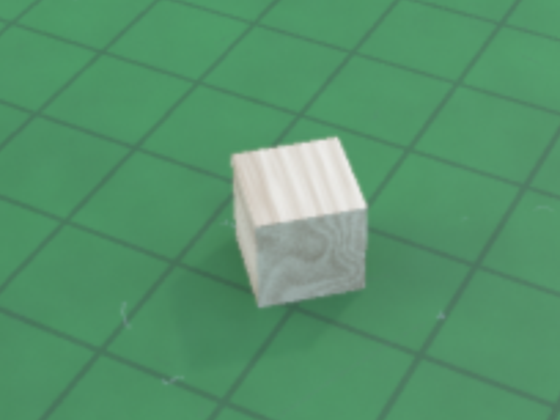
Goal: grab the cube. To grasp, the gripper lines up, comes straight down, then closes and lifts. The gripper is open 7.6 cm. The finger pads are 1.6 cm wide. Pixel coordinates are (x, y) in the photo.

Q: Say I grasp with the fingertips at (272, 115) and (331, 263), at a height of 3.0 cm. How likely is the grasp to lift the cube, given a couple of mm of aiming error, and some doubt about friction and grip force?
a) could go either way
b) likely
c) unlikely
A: b
